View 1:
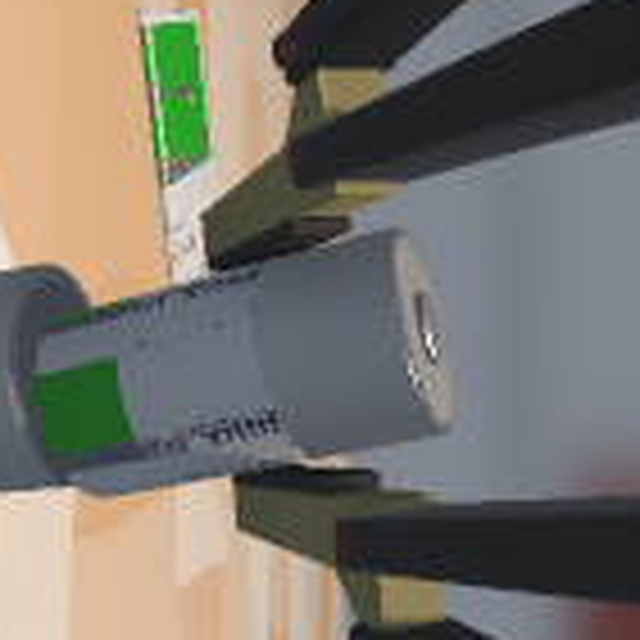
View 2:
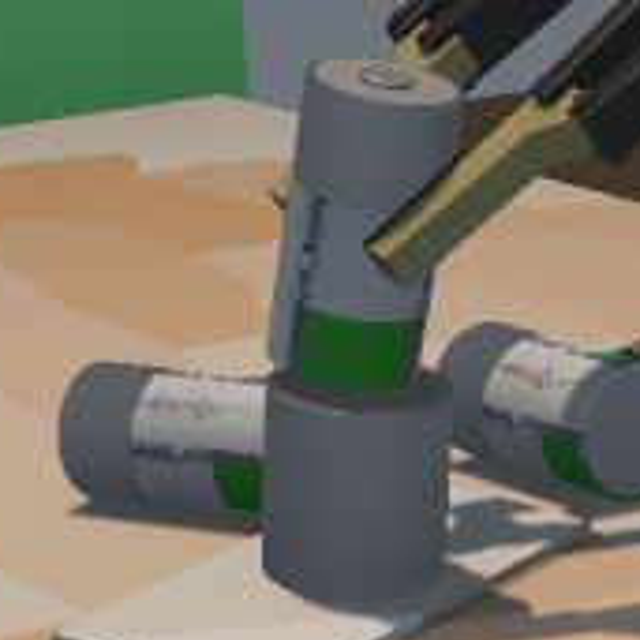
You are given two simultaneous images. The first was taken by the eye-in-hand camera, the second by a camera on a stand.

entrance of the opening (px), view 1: (65, 374)
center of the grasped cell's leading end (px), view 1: (87, 406)
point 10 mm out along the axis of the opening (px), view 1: (117, 367)
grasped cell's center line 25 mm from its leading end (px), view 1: (215, 377)
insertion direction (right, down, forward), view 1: [-0.91, 0.09, 0.41]
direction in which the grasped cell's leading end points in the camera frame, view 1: [-0.86, 0.18, 0.48]
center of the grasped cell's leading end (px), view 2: (341, 362)
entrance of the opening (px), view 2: (359, 383)
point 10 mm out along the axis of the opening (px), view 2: (361, 337)
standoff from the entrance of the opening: 2.9 mm
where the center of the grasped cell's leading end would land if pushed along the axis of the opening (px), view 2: (341, 375)
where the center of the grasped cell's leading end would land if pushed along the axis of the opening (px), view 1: (72, 408)

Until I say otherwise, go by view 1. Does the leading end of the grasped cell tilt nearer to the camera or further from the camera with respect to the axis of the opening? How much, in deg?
4° further

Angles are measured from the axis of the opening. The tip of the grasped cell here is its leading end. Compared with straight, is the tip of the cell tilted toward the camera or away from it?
The tip is tilted 4° away from the camera.

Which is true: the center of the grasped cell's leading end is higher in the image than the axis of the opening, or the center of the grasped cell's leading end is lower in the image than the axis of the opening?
lower

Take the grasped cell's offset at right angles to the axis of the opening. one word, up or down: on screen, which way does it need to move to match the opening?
up

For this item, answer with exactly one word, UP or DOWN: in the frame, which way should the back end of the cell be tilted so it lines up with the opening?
DOWN

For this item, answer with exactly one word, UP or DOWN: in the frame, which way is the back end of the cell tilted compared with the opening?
UP

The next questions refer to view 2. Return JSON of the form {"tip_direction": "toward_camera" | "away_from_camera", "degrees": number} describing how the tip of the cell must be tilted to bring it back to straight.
{"tip_direction": "toward_camera", "degrees": 3}

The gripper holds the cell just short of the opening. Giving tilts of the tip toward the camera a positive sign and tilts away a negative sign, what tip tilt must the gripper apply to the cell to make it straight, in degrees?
+3°
